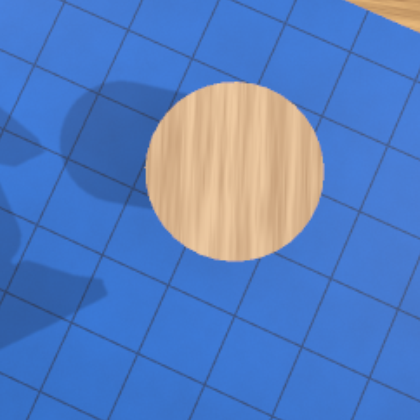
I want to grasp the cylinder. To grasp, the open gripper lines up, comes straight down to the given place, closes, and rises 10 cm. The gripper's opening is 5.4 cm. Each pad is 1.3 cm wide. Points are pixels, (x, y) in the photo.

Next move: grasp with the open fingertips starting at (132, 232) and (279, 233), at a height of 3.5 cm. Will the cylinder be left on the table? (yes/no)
yes
